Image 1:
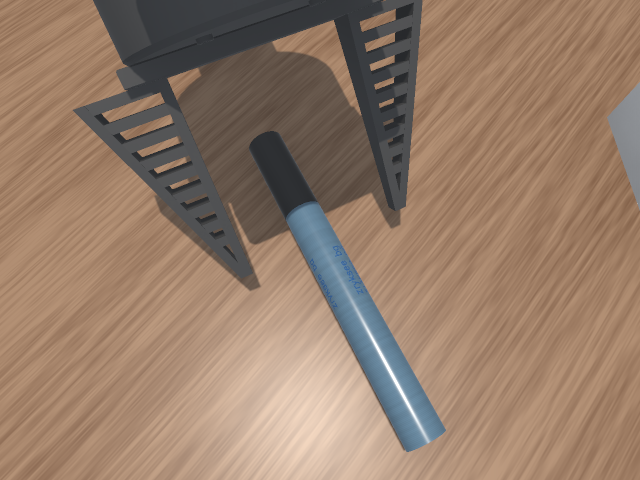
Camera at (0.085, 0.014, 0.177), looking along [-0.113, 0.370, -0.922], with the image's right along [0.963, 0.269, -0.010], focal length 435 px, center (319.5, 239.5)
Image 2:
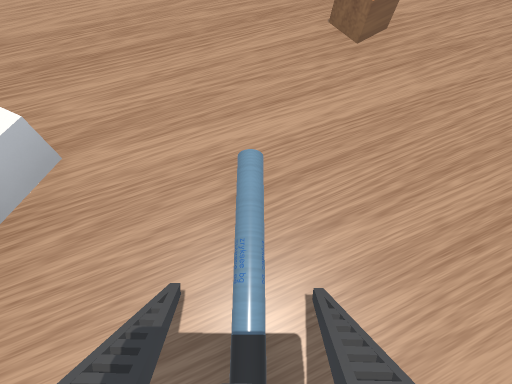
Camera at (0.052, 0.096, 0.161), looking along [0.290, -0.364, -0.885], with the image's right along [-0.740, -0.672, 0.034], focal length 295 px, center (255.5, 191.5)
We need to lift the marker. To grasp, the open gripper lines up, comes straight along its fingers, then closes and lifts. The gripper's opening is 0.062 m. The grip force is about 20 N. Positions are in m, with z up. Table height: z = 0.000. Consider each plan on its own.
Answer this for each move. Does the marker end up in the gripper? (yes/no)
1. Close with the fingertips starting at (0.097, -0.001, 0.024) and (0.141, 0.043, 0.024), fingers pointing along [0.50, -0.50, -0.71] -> no
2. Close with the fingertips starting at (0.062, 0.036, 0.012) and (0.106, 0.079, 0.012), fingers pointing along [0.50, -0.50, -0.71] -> yes
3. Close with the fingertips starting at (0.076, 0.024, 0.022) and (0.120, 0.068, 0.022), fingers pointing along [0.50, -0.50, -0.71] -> no
